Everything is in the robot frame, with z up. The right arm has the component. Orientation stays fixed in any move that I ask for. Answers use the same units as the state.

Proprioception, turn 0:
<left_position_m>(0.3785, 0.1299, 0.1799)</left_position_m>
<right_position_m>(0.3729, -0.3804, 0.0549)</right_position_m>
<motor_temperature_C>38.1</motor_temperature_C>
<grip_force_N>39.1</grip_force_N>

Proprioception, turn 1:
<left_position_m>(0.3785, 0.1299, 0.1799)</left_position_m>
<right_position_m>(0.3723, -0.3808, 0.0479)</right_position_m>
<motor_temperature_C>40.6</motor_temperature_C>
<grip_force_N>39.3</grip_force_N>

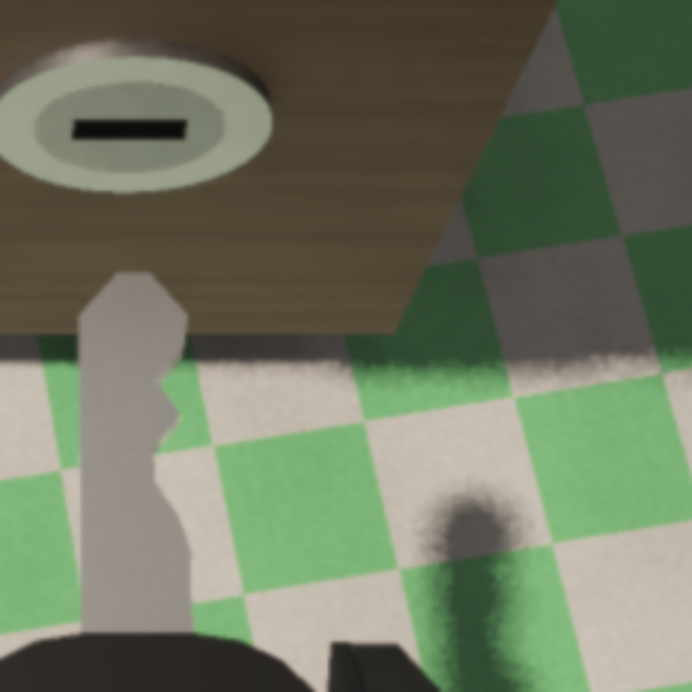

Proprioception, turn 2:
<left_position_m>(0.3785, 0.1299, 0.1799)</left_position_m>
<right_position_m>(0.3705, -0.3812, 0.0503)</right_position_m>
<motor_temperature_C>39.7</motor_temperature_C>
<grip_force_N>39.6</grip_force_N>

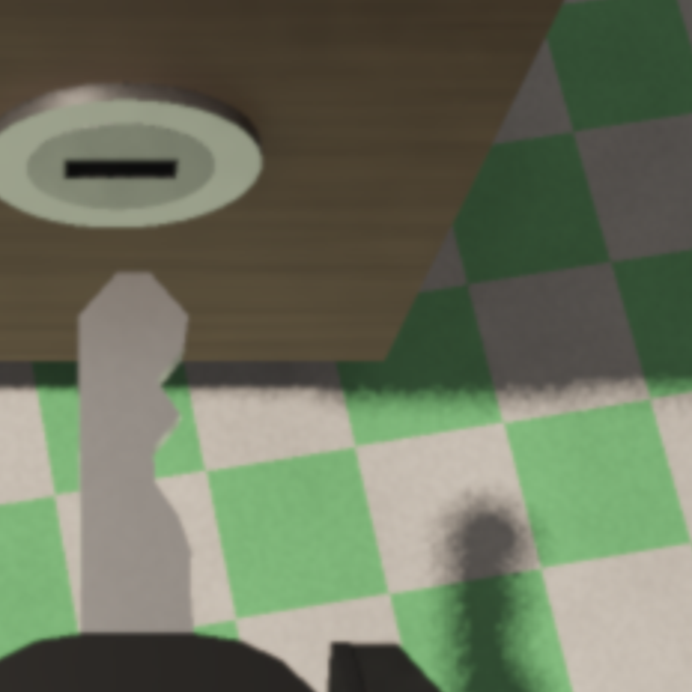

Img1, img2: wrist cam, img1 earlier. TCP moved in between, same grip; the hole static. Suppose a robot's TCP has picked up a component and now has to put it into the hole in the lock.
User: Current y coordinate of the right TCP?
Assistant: -0.3812

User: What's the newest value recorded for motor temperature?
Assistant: 39.7 C

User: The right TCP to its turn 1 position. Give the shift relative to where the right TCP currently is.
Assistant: (0.0018, 0.0004, -0.0024)
